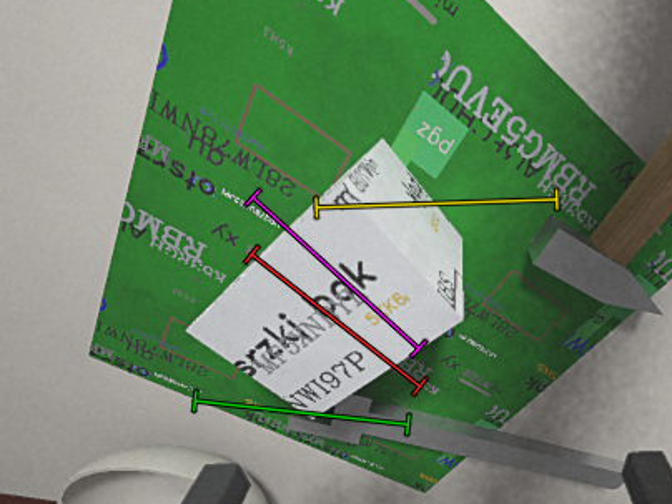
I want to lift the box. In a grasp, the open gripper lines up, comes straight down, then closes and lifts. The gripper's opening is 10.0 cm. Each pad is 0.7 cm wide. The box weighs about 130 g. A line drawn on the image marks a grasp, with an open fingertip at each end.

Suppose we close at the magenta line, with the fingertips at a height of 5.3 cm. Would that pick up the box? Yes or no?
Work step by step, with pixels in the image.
Open fingertips: (252, 197) and (418, 348)
Way in: clear.
The fingers overlap it by 3.6 cm from their tips.
Width at the pads: 6.4 cm
Once gripped, the pads press on it head-on.
Weight: about 130 g
Center of mass: (348, 276), 0.3 cm horizontally from the middle of where it's gripped
The pads can hold that.
Answer: Yes
